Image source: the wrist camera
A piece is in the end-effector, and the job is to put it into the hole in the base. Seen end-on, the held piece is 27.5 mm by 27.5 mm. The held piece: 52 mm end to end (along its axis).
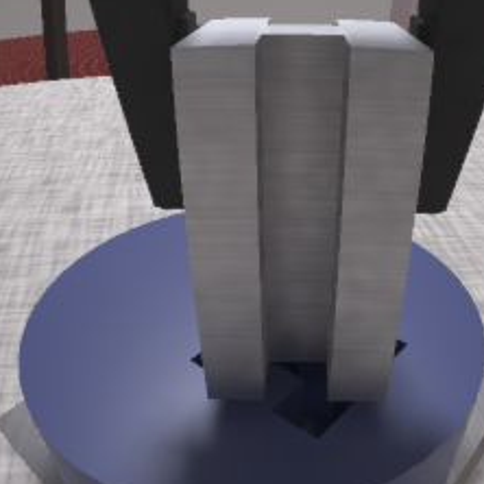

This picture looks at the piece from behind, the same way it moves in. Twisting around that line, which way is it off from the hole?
Counterclockwise.
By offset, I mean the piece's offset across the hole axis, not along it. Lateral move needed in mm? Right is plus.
0.7 mm
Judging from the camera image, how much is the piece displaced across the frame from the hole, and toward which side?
0.7 mm toward the left
